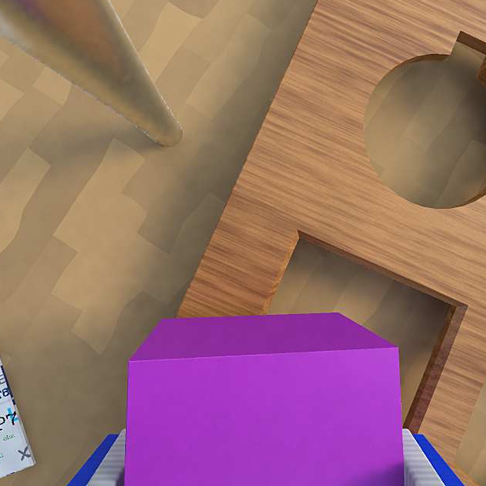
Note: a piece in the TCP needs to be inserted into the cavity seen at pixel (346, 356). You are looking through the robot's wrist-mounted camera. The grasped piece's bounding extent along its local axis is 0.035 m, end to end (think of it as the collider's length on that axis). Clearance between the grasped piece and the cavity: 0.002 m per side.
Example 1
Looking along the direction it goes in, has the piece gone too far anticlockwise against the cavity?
Yes
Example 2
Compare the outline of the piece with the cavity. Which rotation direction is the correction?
Clockwise
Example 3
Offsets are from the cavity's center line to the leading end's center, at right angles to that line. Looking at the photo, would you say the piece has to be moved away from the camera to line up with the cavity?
No
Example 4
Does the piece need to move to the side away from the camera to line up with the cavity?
No
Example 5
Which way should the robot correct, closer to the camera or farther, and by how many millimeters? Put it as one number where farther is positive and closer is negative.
-2.0 mm
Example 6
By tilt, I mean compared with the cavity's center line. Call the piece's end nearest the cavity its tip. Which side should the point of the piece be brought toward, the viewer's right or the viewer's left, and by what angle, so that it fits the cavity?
The viewer's right, 6°
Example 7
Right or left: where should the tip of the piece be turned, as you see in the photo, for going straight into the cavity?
right
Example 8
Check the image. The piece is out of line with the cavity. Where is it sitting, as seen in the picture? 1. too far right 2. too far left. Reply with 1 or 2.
2
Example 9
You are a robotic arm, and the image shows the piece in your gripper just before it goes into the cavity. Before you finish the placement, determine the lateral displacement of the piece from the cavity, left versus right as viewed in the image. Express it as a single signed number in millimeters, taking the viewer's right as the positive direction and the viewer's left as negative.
-31.5 mm
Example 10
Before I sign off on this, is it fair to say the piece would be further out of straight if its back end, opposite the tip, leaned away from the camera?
No
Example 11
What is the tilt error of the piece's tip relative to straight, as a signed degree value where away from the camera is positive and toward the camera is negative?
+2°
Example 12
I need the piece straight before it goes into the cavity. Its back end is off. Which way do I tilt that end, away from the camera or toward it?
Away from the camera.
